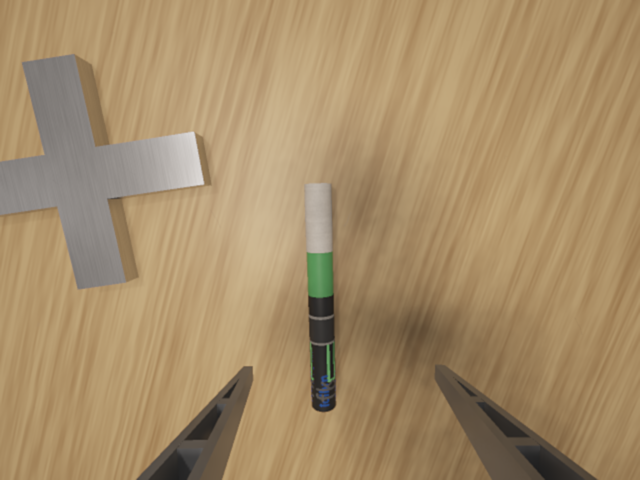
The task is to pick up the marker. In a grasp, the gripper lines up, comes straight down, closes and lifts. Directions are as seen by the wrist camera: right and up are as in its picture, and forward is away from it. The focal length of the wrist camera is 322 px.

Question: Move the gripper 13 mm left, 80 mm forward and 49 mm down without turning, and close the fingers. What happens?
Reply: It's held firmly, and lifts cleanly.

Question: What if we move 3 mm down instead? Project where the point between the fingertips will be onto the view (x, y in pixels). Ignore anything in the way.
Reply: (344, 379)

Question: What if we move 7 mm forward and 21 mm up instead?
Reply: (342, 316)

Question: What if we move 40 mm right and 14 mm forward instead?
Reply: (431, 359)

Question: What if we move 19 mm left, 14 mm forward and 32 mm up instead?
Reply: (299, 287)
